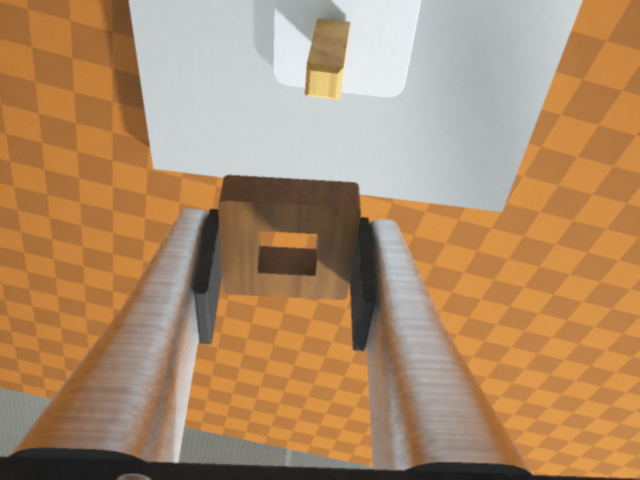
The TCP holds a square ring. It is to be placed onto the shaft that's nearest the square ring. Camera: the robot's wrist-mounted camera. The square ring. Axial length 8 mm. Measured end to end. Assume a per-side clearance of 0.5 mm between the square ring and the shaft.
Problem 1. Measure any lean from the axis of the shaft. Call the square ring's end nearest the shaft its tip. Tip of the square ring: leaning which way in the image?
Left
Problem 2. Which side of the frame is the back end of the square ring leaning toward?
Right
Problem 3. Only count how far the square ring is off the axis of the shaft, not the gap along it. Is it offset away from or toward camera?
Toward
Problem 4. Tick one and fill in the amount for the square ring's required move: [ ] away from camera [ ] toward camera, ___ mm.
Away from camera, 7.6 mm
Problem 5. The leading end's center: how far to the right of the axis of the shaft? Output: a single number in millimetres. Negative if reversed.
-1.4
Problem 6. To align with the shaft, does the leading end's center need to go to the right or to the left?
Right
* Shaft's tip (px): (323, 84)
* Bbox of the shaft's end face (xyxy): [308, 70, 337, 97]
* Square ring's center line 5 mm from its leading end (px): (288, 243)
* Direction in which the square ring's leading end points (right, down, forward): [0.00, -0.70, 0.71]
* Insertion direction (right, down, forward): [0.10, -0.69, 0.71]
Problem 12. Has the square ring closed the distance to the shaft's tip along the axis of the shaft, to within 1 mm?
No
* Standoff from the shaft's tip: 72.5 mm
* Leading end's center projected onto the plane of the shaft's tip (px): (322, 61)
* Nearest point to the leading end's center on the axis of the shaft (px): (290, 252)
